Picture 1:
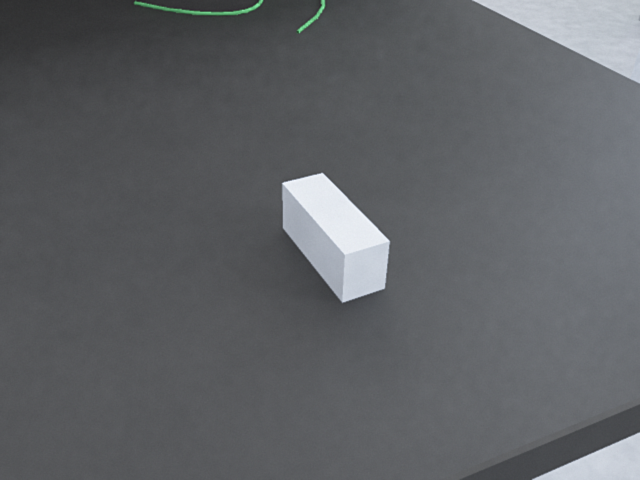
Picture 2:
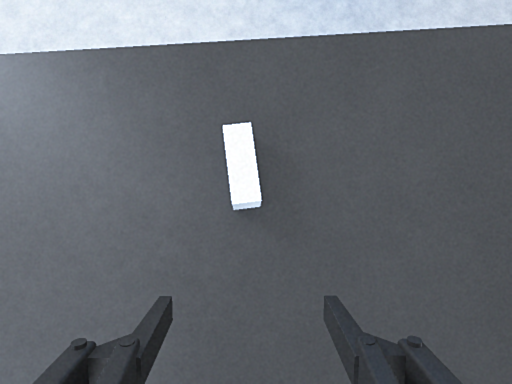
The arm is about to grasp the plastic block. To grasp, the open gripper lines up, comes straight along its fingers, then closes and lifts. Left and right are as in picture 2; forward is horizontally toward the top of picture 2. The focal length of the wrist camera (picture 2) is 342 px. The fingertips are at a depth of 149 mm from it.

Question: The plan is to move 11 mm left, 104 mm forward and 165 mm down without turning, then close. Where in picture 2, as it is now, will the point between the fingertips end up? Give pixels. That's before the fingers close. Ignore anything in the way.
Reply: [238, 175]

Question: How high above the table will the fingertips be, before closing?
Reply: 13 mm

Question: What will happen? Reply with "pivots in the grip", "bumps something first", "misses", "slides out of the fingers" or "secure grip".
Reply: secure grip

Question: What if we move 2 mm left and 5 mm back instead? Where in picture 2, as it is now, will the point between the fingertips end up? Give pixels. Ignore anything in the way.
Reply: [242, 320]

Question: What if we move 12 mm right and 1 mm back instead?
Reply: [274, 310]

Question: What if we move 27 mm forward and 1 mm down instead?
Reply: [248, 245]

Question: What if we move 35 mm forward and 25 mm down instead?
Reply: [248, 232]
